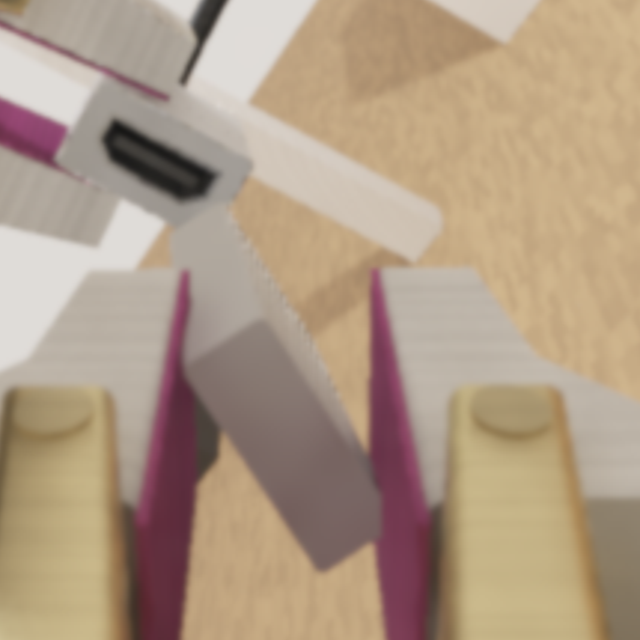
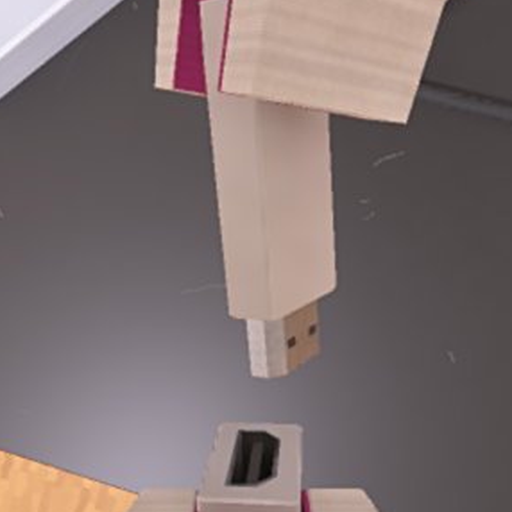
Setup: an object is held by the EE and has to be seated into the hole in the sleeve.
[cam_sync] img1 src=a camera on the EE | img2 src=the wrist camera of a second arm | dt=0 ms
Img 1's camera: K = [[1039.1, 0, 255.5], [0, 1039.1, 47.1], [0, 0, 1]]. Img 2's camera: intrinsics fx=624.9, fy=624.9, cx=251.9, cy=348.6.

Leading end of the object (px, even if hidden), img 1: [234, 266]
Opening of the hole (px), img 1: [155, 163]
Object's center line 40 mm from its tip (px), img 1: [280, 409]
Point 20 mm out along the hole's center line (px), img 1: [152, 212]
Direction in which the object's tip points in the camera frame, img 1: [-0.11, -0.07, 0.99]
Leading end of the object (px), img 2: [290, 362]
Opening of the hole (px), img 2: [255, 456]
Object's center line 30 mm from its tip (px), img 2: [275, 147]
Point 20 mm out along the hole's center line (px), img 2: [254, 308]
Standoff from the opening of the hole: 8.7 mm
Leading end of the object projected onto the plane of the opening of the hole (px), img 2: [289, 417]
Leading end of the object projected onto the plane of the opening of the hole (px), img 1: [230, 242]

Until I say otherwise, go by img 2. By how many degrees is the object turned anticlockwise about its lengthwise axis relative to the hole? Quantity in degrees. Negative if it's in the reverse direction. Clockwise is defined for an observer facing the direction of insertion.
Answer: -28

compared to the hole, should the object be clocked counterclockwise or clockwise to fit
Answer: counterclockwise

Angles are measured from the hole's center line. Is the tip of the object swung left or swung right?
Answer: It's swung right.

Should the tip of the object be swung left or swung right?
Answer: It should be swung left.

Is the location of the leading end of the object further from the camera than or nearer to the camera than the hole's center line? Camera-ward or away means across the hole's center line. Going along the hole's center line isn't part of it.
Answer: Further

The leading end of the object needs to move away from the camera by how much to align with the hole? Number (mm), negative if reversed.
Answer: -12.7

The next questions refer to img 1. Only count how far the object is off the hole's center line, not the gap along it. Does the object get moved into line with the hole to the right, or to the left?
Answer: left

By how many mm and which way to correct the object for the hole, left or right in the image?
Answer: 8.5 mm left

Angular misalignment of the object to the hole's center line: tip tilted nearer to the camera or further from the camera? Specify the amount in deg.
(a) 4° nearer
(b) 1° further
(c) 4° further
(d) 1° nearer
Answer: c
